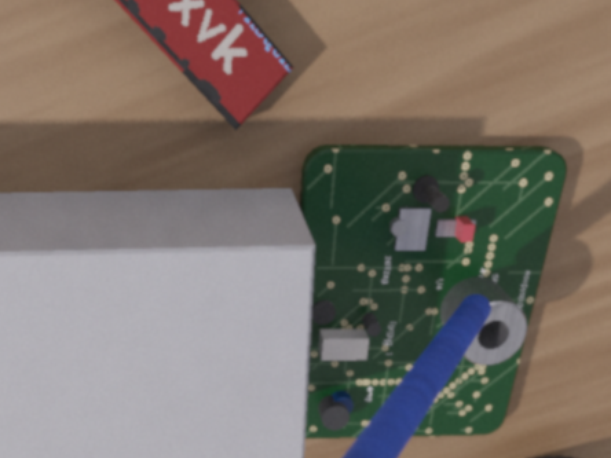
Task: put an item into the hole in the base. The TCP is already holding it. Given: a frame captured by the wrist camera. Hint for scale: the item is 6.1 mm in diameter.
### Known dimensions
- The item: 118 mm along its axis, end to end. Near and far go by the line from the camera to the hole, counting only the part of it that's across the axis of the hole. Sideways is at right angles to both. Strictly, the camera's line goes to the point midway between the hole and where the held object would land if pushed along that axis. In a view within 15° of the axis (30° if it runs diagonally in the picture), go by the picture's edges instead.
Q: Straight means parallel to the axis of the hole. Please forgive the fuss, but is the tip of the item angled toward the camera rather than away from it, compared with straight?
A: No
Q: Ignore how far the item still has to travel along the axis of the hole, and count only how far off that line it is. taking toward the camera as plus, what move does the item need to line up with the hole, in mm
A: -8.7 mm
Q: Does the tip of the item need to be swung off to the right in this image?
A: No.
